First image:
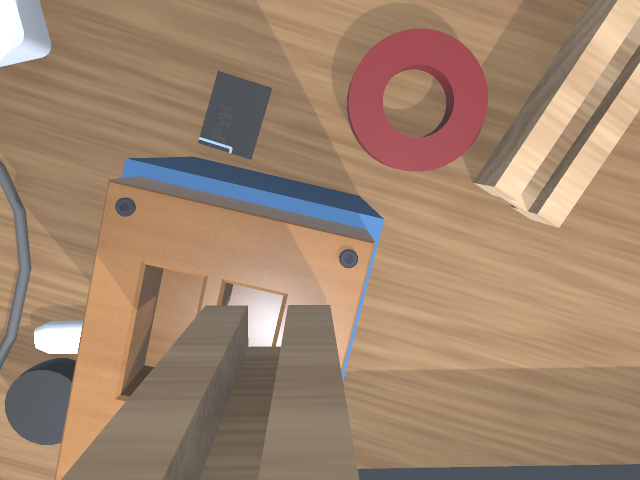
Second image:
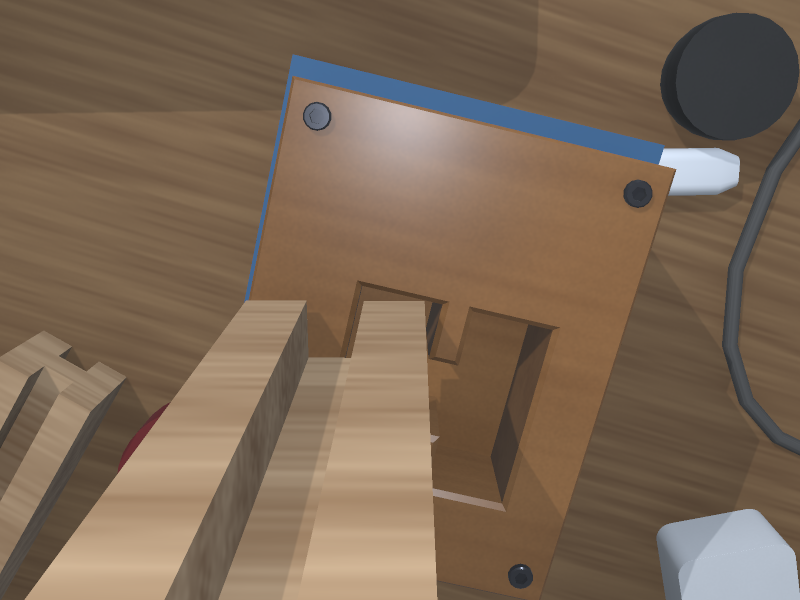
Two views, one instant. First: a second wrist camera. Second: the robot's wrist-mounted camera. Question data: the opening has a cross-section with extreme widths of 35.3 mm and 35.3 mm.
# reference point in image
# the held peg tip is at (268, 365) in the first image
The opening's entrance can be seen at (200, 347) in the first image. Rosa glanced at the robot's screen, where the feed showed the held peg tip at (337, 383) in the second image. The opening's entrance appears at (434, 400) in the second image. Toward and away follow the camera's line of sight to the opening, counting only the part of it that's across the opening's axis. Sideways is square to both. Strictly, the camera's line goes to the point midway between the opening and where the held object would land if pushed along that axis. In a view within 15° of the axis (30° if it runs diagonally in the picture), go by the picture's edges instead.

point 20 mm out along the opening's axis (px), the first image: (182, 377)
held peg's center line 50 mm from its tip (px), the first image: (246, 464)
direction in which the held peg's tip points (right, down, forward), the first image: [-0.02, -0.10, 0.99]
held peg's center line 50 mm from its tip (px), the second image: (296, 545)
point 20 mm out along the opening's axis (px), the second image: (438, 445)
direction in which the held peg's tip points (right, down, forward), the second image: [0.02, -0.28, 0.96]
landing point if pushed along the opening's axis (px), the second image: (338, 378)
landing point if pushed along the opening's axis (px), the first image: (269, 362)
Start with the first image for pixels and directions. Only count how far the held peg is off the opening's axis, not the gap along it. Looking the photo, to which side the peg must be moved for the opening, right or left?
Left
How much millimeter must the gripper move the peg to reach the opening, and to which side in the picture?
18 mm to the left
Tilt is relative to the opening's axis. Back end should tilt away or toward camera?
away
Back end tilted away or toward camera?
toward
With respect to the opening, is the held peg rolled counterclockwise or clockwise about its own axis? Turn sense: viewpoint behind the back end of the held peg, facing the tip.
counterclockwise
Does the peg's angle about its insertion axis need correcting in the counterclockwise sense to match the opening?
No.
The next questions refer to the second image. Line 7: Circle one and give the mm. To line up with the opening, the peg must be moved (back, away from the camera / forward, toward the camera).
Back, away from the camera, 3 mm
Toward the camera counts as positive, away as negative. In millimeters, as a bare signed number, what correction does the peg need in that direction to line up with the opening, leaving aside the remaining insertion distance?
-3
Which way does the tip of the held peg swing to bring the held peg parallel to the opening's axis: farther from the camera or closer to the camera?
farther
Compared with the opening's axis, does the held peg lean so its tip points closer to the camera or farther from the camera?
closer
